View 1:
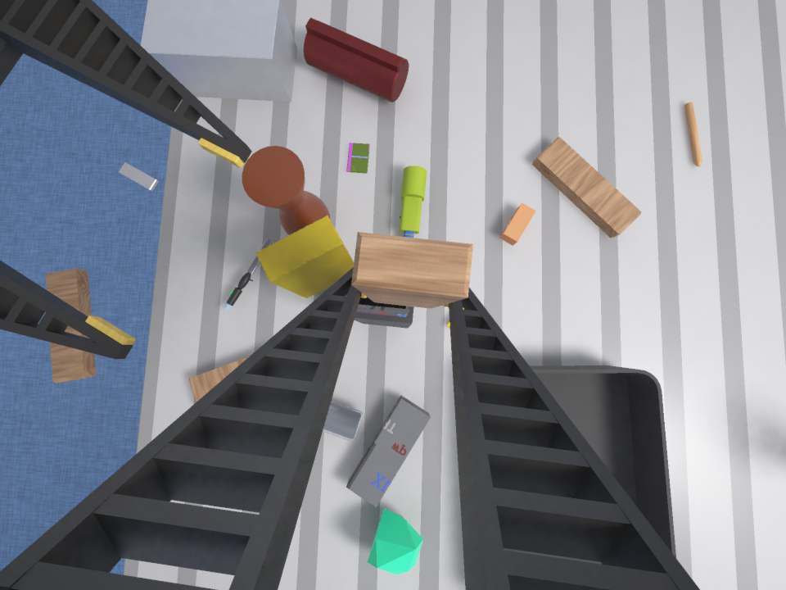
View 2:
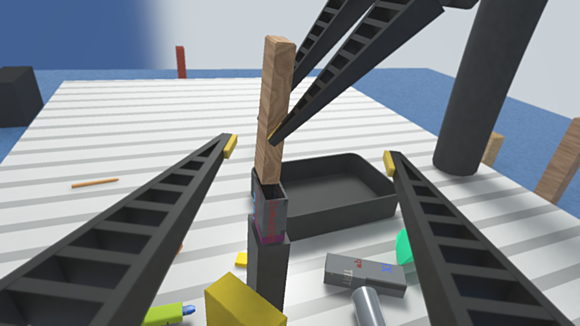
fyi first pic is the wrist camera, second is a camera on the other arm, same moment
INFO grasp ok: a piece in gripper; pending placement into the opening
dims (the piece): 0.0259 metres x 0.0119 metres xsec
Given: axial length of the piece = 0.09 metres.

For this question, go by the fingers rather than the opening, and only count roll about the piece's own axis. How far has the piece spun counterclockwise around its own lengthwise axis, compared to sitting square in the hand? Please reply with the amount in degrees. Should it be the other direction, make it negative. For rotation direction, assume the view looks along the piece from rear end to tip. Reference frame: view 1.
0
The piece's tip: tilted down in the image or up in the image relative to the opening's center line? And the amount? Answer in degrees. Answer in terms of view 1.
Up, 3°
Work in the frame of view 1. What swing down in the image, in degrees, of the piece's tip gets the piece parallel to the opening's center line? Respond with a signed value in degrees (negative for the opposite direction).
3
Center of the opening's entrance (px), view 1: (378, 292)
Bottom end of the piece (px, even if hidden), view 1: (403, 292)
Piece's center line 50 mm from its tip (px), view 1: (407, 281)
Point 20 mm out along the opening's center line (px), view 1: (375, 286)
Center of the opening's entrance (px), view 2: (270, 187)
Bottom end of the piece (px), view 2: (265, 175)
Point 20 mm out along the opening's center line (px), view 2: (272, 161)
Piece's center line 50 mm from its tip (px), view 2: (273, 106)
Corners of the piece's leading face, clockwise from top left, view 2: (255, 167), (268, 166), (276, 183), (262, 184)
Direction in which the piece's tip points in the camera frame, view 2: [-0.13, 0.88, 0.47]
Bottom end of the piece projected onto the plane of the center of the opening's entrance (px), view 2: (265, 177)
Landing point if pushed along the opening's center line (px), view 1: (403, 293)
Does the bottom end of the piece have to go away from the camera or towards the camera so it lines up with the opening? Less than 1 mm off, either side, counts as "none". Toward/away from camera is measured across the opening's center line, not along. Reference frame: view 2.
Towards
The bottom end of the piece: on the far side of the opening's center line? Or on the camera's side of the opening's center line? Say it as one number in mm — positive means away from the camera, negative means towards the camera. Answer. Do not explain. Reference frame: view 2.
11.4
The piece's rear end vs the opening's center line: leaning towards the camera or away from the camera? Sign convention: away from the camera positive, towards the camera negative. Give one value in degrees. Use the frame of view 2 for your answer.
1
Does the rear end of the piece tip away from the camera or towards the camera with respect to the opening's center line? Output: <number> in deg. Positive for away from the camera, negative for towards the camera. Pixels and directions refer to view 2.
1
